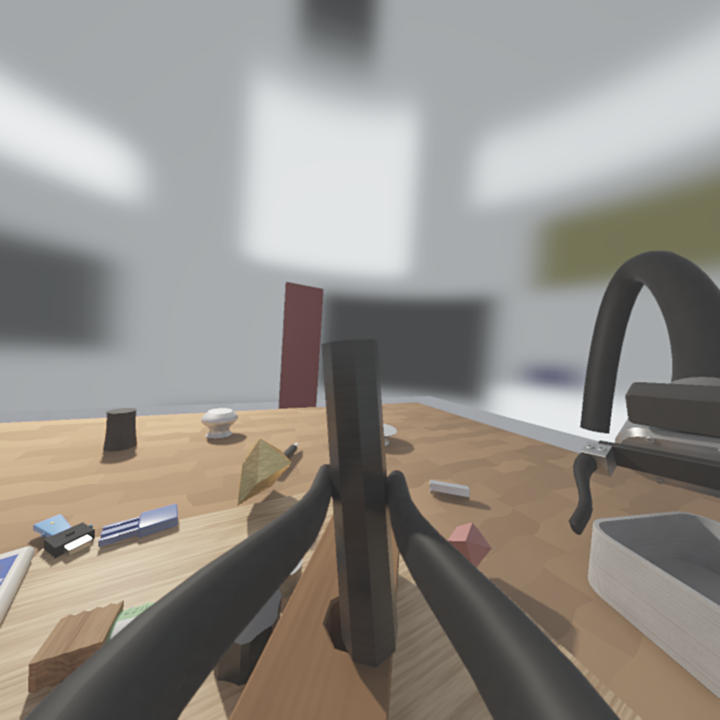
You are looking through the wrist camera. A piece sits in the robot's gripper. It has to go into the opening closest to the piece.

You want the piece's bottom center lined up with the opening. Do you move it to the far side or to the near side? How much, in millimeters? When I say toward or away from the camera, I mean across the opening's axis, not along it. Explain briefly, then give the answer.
Bottom at (370, 632), opening at (352, 619)
Gap along the axis ≈ 2.6 mm
Pushed straight in, it lands at (369, 639)
Its miss has a component of 16.5 px to the near side
Scale that way ≈ 3.08 px/mm
Offset = 16.5 / 3.08 = 5.4 mm
Answer: far side, 5.4 mm
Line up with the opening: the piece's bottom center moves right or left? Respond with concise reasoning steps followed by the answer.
Bottom at (370, 632), opening at (352, 619)
Gap along the axis ≈ 2.6 mm
Pushed straight in, it lands at (369, 639)
Its miss has a component of 18.6 px right
Scale that way ≈ 2.71 px/mm
Offset = 18.6 / 2.71 = 6.9 mm
Answer: left
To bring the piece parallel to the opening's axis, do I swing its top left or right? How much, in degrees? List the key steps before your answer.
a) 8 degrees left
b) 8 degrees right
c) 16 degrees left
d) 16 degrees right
Bottom at (370, 632)
50 mm back along its center line: (360, 492)
If it were straight, that would be at (379, 495)
The difference has a component of 19.6 px left
At about 2.82 px/mm, that's 19.6 / 2.82 = 7.0 mm
Its top leans asin(7.0 / 50) = 8° that way, so its bottom points right
Answer: b
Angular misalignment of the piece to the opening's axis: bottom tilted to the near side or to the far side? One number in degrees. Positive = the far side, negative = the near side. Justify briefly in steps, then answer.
If it were straight, the piece would be seen about 40° from end-on
It's seen about 42° from end-on
Its top leans 42 - 40 = 2° to the far side, so its bottom points to the near side
Answer: -2
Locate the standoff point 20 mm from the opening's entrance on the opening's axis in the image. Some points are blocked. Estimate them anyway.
(356, 569)
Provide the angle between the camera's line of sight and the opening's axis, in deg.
41 degrees
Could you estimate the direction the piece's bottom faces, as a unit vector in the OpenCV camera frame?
[0.07, 1.00, -0.01]
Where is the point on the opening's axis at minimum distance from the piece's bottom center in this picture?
(353, 613)
